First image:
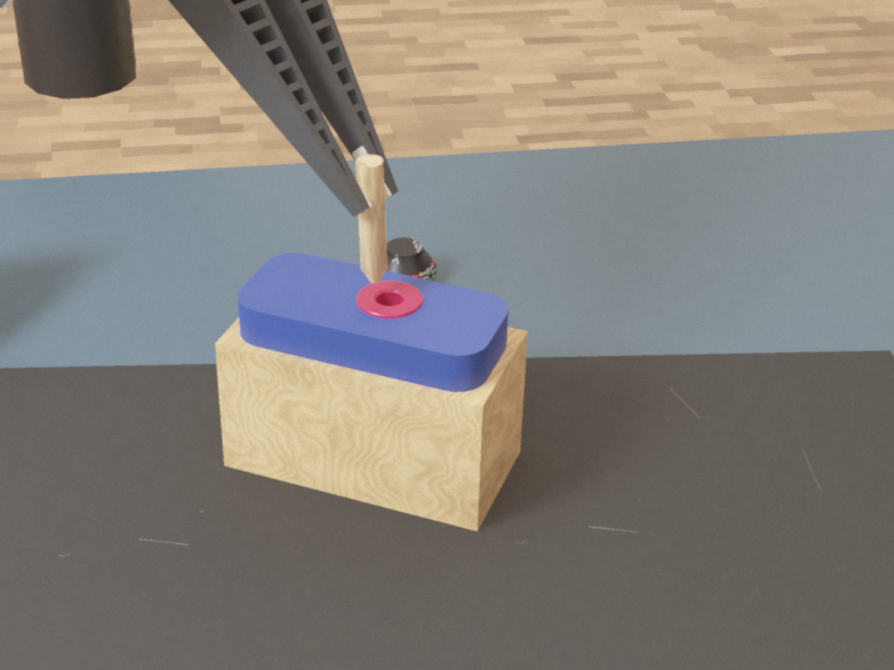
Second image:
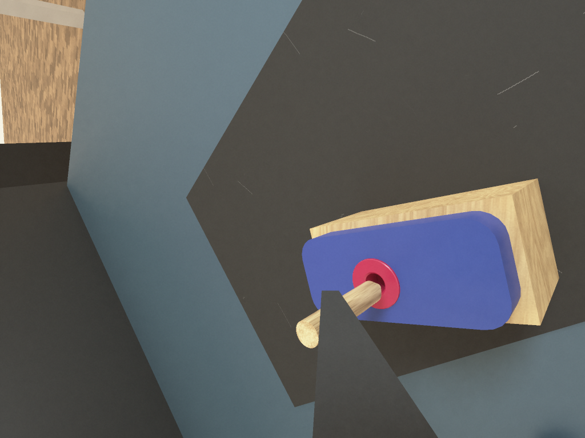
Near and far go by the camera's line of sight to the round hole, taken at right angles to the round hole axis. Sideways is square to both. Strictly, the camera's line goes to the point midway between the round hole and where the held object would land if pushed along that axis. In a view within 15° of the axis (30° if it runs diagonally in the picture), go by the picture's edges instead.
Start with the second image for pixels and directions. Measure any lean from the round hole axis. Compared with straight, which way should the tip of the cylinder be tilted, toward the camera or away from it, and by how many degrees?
Toward the camera, 2°

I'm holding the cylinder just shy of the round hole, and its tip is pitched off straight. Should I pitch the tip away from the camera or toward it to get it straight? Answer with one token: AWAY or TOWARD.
TOWARD

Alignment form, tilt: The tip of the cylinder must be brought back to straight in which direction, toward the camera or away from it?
The tip must be brought back 2° toward the camera.

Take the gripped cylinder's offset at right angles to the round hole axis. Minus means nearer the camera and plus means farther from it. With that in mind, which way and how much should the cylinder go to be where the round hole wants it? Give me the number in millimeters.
+5.4 mm
